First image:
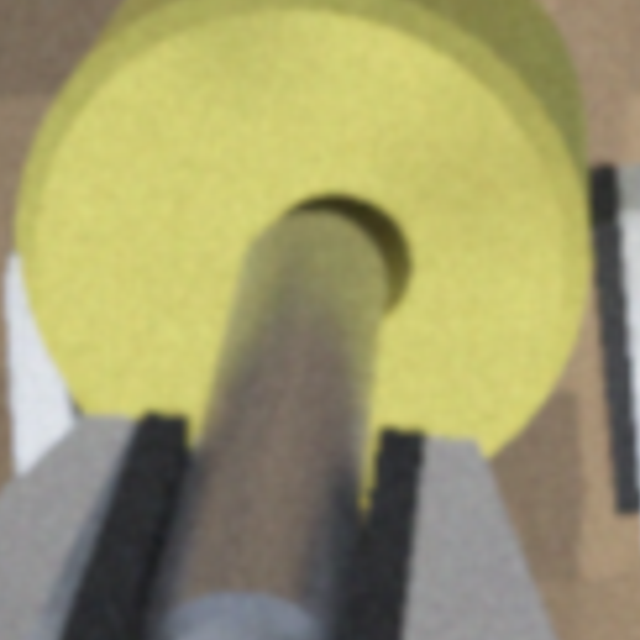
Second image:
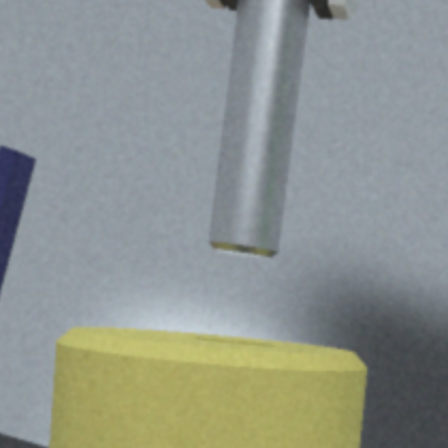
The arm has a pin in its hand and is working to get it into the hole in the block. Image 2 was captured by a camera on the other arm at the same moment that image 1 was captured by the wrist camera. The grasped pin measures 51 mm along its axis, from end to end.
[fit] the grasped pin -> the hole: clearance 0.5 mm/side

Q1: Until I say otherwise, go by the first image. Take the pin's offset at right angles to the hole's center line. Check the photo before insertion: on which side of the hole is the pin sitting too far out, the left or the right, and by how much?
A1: The left, 1.3 mm
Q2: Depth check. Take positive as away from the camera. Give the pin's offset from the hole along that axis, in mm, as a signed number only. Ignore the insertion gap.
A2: -2.9
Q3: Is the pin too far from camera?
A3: No
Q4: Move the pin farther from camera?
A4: Yes
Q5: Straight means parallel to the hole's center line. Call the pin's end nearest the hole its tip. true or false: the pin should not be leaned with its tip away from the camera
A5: true
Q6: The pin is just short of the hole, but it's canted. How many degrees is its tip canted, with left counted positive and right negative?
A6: +2°
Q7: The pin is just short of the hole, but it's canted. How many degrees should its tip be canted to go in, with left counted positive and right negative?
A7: -2°
